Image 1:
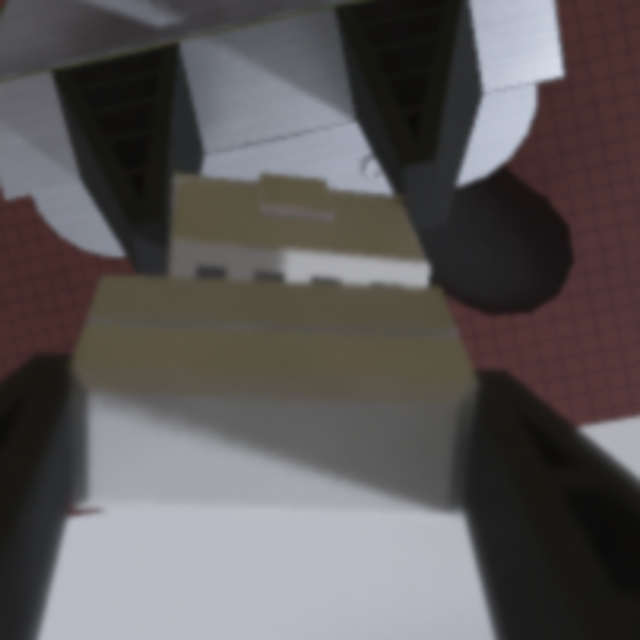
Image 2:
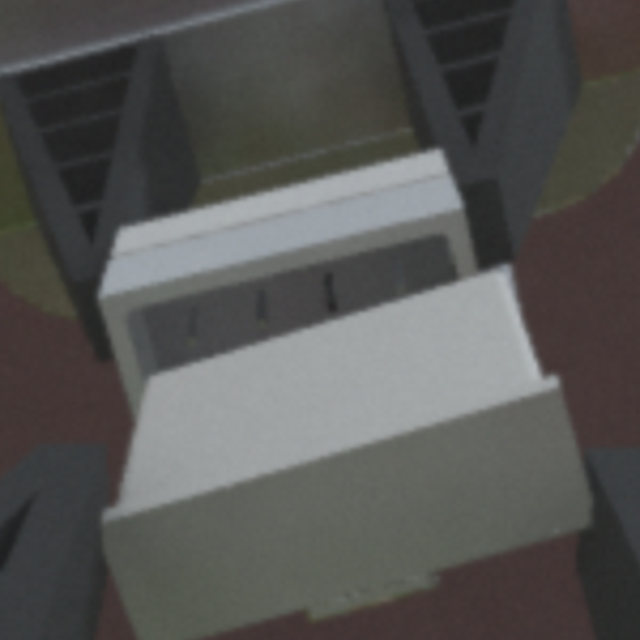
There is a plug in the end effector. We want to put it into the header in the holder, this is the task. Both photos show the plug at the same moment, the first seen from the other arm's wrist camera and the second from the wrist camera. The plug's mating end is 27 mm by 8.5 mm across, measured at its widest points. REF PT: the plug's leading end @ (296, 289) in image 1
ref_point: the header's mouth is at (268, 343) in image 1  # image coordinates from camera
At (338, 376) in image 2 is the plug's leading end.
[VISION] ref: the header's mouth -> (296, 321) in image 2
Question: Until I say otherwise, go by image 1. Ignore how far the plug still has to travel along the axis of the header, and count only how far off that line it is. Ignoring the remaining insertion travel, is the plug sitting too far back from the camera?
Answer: Yes.

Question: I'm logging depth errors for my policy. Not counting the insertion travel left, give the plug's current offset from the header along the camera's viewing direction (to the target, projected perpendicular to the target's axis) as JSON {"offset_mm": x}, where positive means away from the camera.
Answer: {"offset_mm": 1}
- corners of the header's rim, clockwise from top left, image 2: (122, 311), (448, 230), (470, 332), (151, 409)
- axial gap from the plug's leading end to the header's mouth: 18 mm

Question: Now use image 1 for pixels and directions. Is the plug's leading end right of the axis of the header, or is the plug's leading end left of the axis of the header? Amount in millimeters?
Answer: right, 3 mm

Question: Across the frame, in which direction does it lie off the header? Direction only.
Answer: right
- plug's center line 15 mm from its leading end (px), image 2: (341, 451)

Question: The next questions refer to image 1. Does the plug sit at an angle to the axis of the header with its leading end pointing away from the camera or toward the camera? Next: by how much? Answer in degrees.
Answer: away, 0.1°

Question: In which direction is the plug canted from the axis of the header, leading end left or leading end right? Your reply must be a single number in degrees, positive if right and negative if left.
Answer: 1.0
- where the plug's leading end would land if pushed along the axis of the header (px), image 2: (331, 304)
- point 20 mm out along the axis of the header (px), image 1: (267, 277)
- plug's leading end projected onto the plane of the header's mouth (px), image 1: (301, 352)

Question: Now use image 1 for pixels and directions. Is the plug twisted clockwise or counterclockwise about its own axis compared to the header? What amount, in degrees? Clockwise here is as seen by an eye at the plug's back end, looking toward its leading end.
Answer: counterclockwise, 3.9°

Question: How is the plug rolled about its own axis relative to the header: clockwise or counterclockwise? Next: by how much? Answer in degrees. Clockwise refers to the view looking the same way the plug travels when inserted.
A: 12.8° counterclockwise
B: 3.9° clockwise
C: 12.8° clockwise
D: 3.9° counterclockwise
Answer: D

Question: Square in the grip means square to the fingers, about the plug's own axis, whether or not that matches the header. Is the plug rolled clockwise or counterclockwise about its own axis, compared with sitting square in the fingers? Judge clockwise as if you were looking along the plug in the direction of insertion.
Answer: counterclockwise
